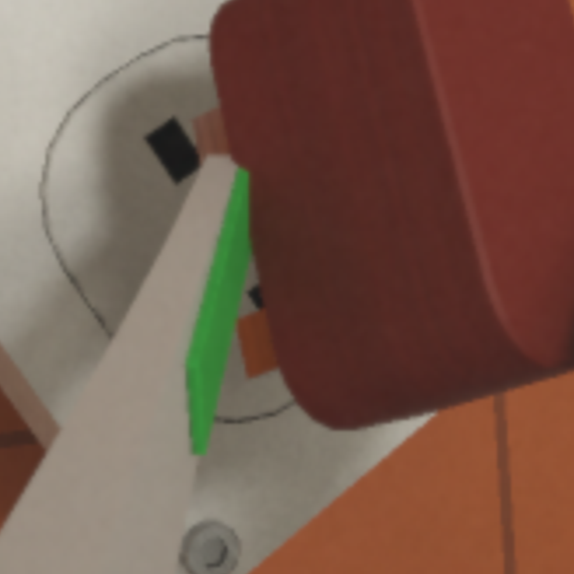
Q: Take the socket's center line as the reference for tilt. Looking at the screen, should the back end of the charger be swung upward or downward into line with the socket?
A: downward
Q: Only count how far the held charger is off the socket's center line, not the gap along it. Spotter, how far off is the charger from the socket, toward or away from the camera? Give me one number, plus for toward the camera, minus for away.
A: +4.6 mm
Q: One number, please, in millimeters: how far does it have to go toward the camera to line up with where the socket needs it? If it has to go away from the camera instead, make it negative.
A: -4.6 mm
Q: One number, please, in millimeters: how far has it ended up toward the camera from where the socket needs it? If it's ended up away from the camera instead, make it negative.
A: +4.6 mm
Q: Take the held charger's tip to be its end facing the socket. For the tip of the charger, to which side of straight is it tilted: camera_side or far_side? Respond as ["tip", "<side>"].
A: ["tip", "camera_side"]
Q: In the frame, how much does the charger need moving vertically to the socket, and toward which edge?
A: 2.1 mm, toward the top edge
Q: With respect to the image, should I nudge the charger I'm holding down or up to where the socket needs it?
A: up
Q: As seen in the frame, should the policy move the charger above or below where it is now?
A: Above
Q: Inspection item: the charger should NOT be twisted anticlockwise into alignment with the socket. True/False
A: False
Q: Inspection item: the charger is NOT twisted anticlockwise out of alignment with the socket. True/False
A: True
